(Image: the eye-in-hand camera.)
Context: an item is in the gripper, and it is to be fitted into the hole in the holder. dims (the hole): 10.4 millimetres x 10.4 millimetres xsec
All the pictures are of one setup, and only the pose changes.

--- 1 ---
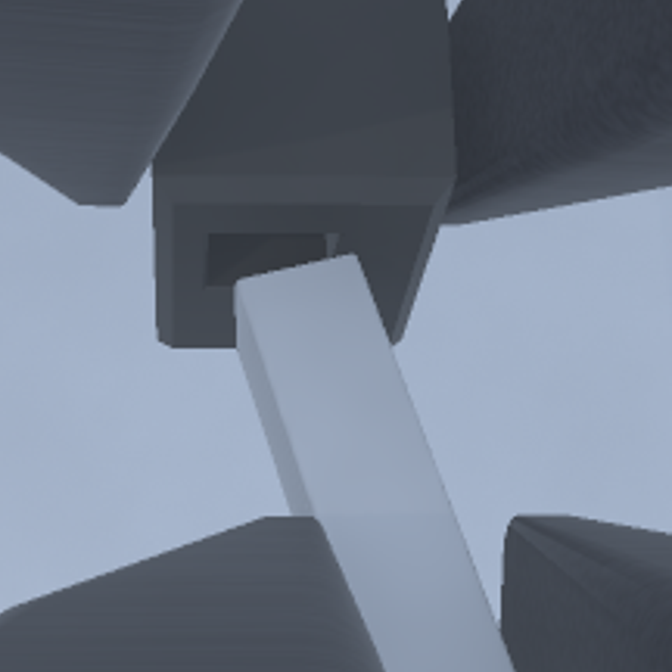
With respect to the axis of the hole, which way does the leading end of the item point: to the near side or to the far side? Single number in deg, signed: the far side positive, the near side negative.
11
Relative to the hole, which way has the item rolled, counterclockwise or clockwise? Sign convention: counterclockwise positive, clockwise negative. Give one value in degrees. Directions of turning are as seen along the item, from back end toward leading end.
1
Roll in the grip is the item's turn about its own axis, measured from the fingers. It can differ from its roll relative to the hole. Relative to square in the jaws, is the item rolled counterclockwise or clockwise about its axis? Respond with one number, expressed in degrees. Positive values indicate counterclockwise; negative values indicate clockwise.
1
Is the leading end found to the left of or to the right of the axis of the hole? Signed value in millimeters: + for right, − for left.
2.0
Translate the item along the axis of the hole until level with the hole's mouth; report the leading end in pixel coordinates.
(293, 255)
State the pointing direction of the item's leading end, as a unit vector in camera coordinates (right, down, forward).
[-0.27, -0.86, 0.44]

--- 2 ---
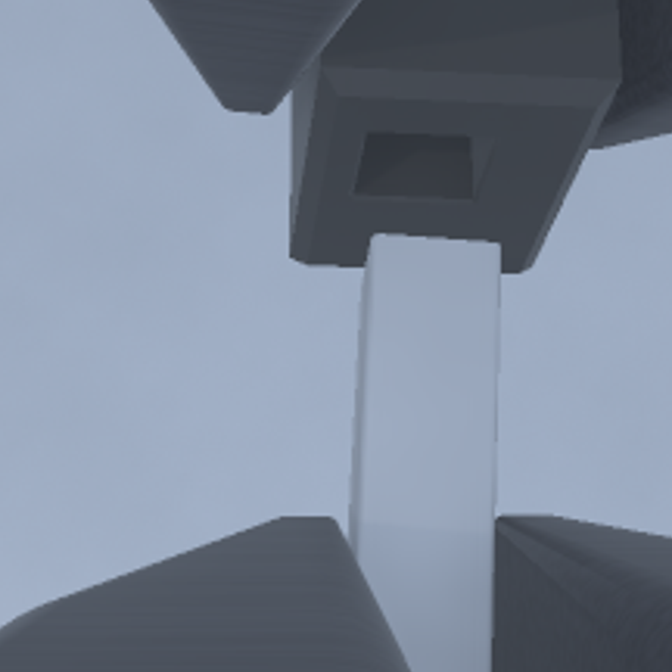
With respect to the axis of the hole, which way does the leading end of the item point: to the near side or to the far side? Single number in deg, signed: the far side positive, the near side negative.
2
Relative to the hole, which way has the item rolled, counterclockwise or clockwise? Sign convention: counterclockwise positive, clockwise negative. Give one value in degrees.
1
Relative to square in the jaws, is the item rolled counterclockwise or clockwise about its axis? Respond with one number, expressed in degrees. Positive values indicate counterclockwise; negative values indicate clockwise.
0
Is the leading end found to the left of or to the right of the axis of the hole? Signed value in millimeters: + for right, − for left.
0.4
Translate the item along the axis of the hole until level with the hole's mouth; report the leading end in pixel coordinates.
(427, 147)
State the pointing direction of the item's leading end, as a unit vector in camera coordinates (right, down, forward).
[0.07, -0.95, 0.32]
